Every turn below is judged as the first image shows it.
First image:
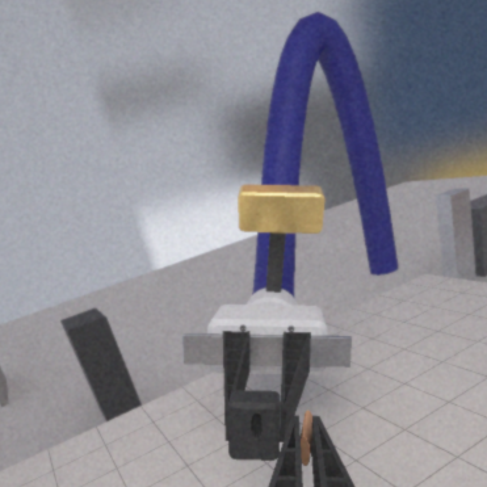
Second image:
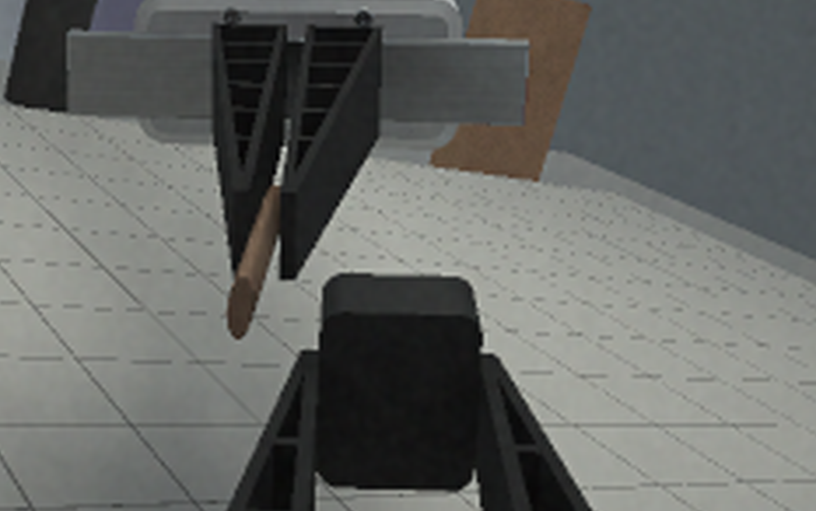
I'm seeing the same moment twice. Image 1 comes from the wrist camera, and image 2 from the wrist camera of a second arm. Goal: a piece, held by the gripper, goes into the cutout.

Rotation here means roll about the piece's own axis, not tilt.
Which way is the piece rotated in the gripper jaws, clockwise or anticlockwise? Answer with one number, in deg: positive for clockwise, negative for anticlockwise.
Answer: -6
